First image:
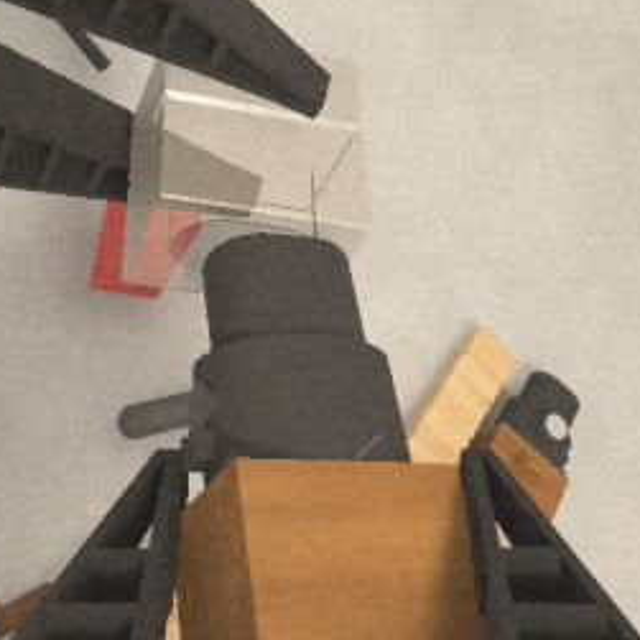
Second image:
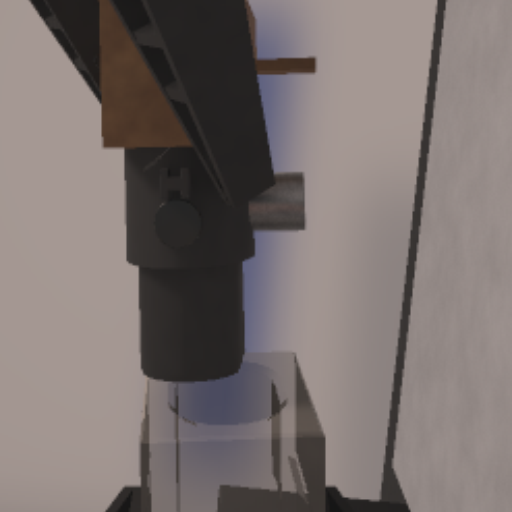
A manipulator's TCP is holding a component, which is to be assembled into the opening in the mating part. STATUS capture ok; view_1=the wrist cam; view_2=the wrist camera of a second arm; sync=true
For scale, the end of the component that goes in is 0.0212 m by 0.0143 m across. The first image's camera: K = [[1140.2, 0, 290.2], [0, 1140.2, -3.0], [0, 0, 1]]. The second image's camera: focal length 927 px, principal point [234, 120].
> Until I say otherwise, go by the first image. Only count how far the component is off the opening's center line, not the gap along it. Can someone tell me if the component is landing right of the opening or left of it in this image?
It's landing right of it.

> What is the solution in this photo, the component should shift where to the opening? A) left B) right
A

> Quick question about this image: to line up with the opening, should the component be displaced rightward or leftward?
It should be displaced leftward.

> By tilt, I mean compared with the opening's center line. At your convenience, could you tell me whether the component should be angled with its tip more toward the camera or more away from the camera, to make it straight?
Away

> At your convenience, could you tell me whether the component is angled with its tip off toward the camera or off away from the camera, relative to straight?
Toward

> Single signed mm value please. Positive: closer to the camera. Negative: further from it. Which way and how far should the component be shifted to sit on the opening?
-3.2

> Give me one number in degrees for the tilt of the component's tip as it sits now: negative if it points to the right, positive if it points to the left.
+7°

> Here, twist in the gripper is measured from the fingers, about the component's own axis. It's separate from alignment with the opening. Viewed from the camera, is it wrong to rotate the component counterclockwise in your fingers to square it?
No

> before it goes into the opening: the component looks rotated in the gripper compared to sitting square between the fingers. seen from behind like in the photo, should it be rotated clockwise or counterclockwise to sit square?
counterclockwise

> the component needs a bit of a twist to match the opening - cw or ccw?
ccw

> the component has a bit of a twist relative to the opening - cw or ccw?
cw
